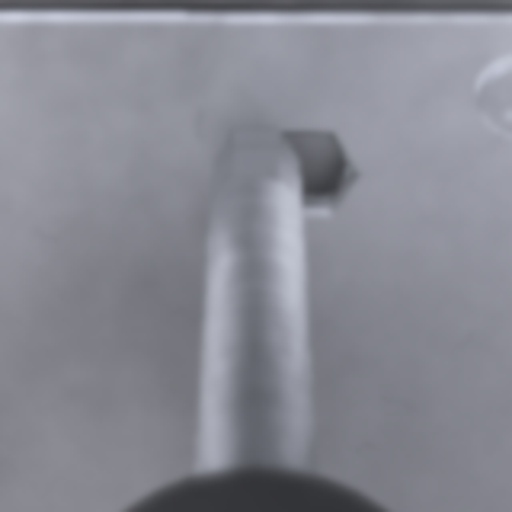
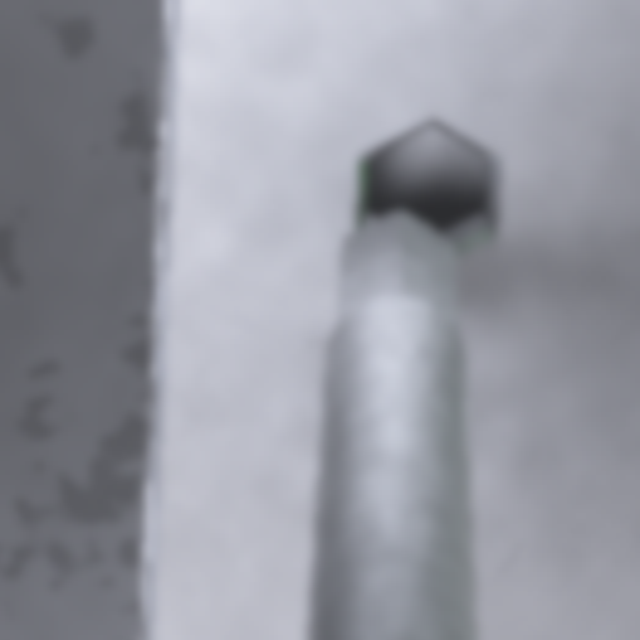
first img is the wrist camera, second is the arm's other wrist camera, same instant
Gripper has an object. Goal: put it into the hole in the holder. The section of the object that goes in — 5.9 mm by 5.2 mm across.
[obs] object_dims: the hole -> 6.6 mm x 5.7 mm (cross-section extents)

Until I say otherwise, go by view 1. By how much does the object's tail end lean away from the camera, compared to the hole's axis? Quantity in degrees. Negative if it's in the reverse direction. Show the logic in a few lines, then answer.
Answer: If it were straight, the object would be seen about 28° from end-on
It's seen about 22° from end-on
Its tail end leans 28 - 22 = 6° nearer to the camera, so its tip points further from the camera
Answer: -6
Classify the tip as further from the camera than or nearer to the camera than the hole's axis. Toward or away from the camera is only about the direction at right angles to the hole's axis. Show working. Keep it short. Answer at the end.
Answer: View 1: tip at [256, 159], hole at [304, 174]
View 2: tip at [396, 268], hole at [428, 196]
Let g be the gap along the axis, d the offset away from view 1's camera, and s the offset to the right in view 1
s ≈ -3.4 mm
In view 1 it looks -1.0 mm out along the axis: 0.48 g + 0.88 d + 0.02 s = -1.0
In view 2 it looks -2.2 mm across the axis (right is positive): 0.95 d + 0.3 s = -2.2
Solving: g = 0.3 mm, d = -1.2 mm
Answer: nearer
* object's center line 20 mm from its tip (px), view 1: [256, 291]
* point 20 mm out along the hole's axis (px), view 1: [306, 336]
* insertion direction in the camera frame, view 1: [0.02, -0.32, 0.95]
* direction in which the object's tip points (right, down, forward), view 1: [0.00, -0.23, 0.97]
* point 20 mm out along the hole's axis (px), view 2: [480, 397]
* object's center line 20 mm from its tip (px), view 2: [394, 470]
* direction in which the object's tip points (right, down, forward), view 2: [0.00, -0.23, 0.97]
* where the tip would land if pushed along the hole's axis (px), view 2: [395, 265]
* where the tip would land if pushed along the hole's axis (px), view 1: [256, 157]
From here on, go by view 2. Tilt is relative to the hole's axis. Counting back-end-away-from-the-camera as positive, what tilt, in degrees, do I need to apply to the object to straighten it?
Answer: 3 degrees
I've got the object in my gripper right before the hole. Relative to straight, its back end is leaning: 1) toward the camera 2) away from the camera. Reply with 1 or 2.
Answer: 1
